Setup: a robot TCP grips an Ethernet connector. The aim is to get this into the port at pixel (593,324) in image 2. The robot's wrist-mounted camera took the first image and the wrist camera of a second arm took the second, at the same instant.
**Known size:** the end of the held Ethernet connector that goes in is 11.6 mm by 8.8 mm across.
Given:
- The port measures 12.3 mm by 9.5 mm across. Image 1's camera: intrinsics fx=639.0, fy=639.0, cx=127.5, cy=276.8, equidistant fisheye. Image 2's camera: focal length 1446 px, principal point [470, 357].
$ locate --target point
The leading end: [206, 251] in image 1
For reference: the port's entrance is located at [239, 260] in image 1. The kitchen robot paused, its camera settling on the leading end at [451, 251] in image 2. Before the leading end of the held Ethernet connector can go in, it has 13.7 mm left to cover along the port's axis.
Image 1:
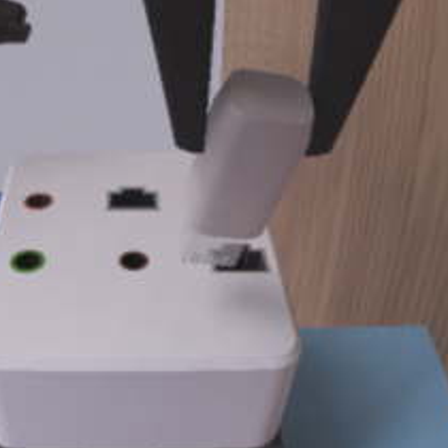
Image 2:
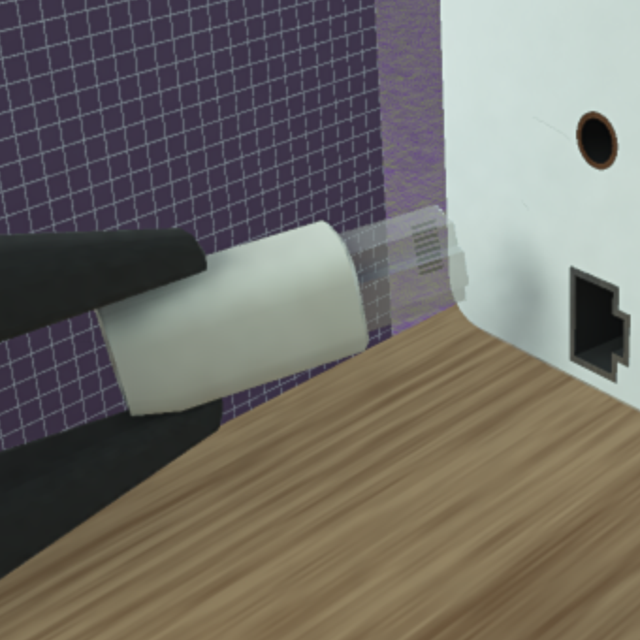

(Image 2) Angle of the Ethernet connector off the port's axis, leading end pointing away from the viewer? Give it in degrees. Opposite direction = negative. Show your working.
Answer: If it were straight, the Ethernet connector would be seen about 55° from end-on
It's seen about 74° from end-on
Its tail end leans 74 - 55 = 19° away from the viewer, so its leading end points toward the viewer
Answer: -19
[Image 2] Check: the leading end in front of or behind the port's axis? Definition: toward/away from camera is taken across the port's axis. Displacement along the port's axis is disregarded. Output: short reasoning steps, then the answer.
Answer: Image 2: leading end at [451, 251], port at [593, 324]
Image 1: leading end at [206, 251], port at [239, 260]
Let g be the gap along the axis, d the offset away from image 2's camera, and s the offset downward in image 2
s ≈ -15.8 mm
In image 2 it looks 13.8 mm out along the axis: 0.78 g + 0.63 d + 0.03 s = 13.8
In image 1 it looks 0.8 mm out along the axis: 0.77 g - 0.46 d + 0.45 s = 0.8
Solving: g = 13.7 mm, d = 5.7 mm
Answer: Behind
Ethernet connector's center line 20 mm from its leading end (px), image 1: [230, 195]
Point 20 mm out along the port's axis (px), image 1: [248, 194]
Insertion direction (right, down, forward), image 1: [0.00, 0.74, 0.67]
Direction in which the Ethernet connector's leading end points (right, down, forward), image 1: [-0.13, 0.51, 0.85]
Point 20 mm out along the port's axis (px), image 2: [480, 370]
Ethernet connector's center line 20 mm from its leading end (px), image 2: [310, 296]
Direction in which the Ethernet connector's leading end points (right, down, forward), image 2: [0.91, -0.31, 0.27]
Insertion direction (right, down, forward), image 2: [0.77, -0.31, 0.56]
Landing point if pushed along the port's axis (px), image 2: [528, 225]
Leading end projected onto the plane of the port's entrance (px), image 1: [201, 297]
